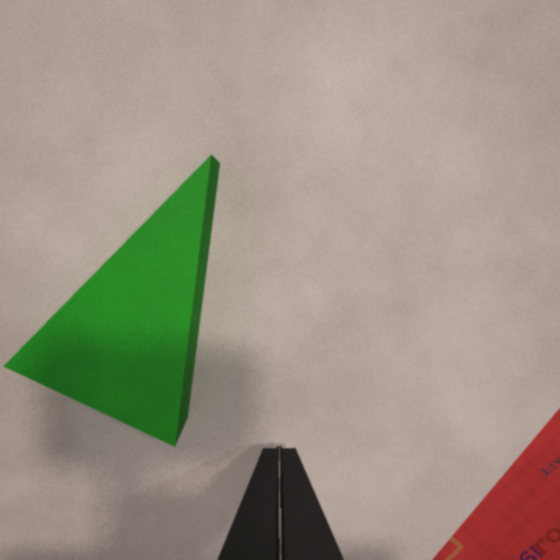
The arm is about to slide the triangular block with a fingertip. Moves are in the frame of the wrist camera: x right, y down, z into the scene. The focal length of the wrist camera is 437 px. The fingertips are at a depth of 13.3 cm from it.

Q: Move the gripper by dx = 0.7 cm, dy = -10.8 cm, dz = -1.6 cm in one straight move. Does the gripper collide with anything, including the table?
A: No.
